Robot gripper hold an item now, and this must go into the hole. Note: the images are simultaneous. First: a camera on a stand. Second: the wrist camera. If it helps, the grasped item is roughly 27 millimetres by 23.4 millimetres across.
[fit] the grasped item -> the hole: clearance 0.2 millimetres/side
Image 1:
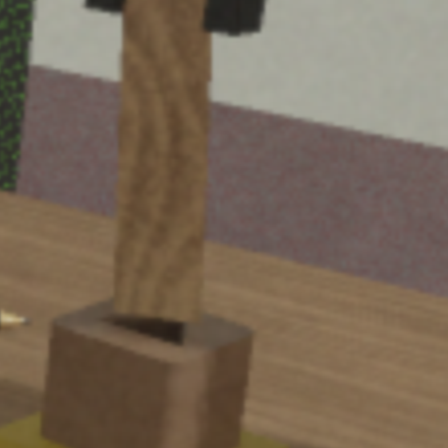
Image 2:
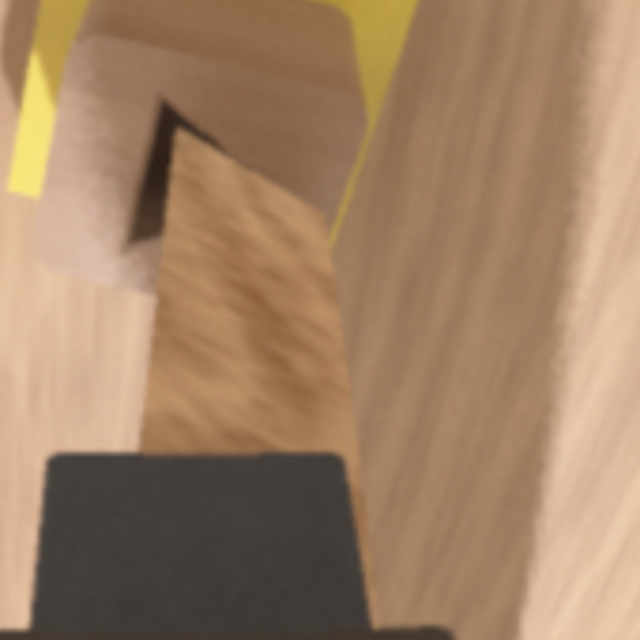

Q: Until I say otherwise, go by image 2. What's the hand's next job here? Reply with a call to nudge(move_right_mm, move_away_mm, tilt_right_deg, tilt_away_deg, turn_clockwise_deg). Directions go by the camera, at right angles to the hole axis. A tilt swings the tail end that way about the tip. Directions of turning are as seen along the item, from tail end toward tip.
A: nudge(-5.3, -1.2, -1, 6, 12)
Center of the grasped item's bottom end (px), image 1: (166, 311)
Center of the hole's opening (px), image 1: (154, 325)
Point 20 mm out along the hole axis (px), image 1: (162, 260)
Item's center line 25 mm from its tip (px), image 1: (169, 229)
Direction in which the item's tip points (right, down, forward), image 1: [0.00, 0.98, 0.19]
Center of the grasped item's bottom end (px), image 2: (224, 209)
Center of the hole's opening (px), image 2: (193, 189)
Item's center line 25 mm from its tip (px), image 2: (223, 291)
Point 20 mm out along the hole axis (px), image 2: (184, 260)
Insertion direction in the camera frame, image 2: [0.09, -0.51, 0.85]
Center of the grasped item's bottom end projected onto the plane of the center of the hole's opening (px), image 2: (225, 198)
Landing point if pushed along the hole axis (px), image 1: (165, 322)
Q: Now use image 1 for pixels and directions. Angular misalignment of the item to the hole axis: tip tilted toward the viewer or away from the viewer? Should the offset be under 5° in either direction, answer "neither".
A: neither
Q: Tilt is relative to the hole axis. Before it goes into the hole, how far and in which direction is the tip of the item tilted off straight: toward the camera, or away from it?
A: 3° toward the camera
